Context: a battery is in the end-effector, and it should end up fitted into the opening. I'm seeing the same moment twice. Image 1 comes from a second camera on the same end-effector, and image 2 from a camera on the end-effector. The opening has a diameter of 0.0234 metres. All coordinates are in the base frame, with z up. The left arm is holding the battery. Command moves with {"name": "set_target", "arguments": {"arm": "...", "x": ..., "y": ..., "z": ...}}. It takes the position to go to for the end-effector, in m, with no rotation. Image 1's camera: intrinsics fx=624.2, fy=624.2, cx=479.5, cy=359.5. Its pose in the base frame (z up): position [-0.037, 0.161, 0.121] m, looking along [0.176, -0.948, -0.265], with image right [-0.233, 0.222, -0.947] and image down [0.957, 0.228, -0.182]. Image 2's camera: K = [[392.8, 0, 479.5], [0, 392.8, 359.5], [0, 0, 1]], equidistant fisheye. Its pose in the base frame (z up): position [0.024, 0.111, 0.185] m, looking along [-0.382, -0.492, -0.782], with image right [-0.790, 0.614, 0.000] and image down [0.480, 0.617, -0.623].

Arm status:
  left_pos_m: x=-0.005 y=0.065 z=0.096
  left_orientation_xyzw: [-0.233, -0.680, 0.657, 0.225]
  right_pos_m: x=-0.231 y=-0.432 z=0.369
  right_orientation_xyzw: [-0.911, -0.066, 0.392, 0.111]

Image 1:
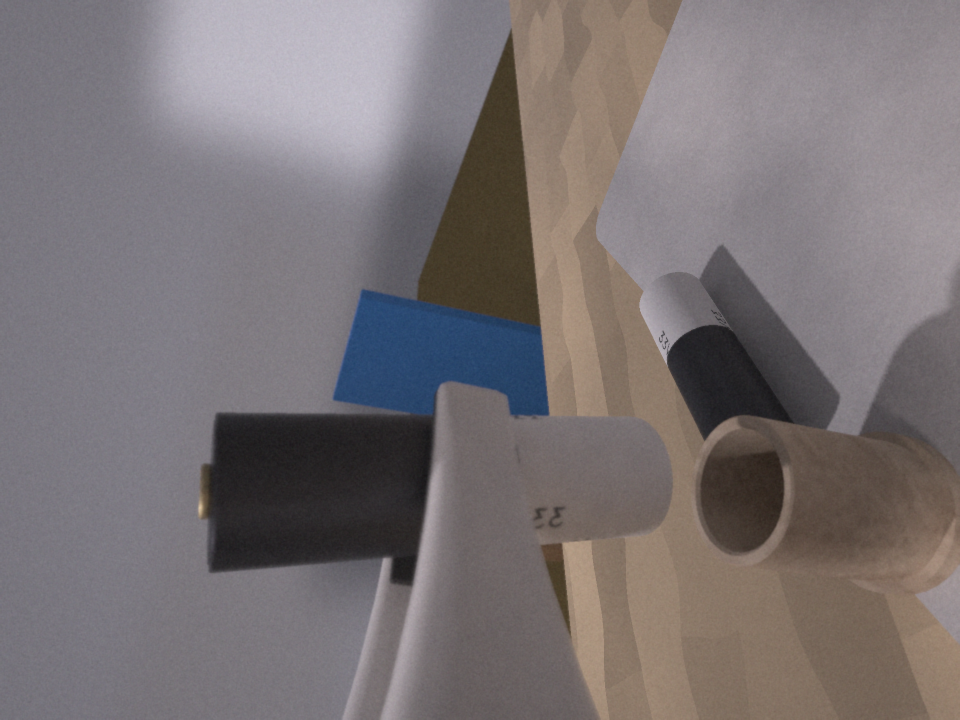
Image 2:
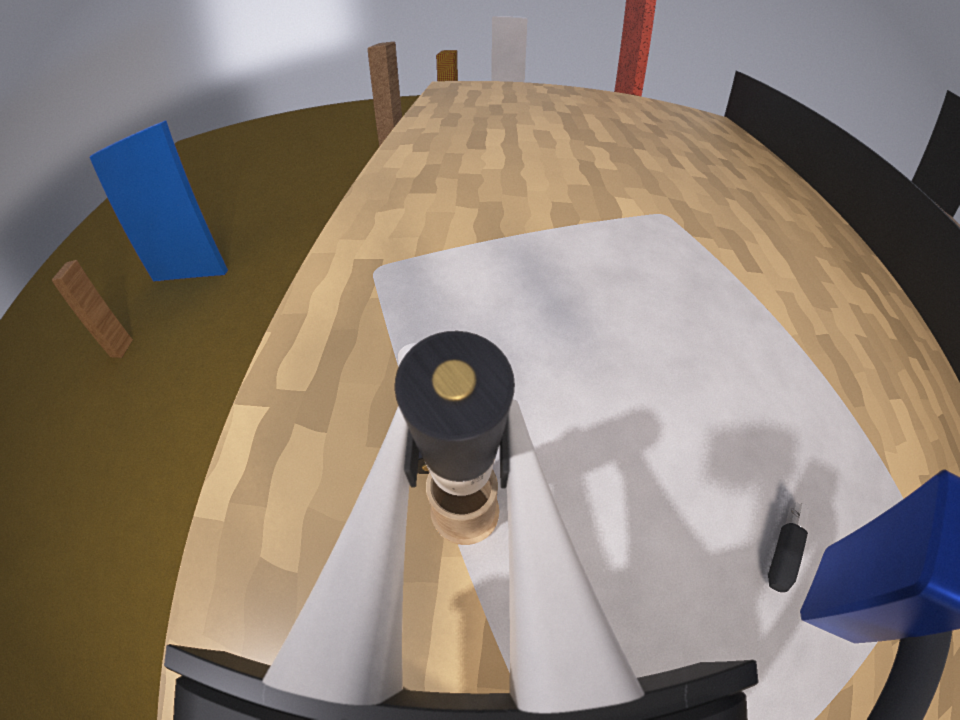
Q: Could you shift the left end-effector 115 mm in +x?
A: {"name": "set_target", "arguments": {"arm": "left", "x": 0.110, "y": 0.065, "z": 0.096}}
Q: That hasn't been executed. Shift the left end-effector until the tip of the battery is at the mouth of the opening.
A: {"name": "set_target", "arguments": {"arm": "left", "x": -0.005, "y": 0.064, "z": 0.073}}
